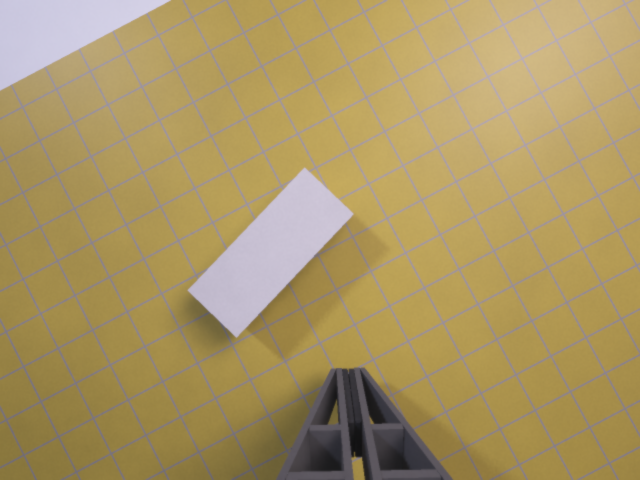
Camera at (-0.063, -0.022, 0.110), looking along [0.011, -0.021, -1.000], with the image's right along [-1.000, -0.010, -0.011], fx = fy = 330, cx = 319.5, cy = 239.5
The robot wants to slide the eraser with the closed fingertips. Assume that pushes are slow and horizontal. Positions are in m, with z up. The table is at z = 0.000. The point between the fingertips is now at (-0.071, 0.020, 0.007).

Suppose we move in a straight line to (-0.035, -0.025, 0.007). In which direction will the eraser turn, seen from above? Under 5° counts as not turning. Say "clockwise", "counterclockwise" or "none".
clockwise

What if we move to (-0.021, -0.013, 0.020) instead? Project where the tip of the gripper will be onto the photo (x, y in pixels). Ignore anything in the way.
(169, 278)

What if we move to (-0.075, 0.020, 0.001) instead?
(356, 376)

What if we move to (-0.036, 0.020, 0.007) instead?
(232, 381)
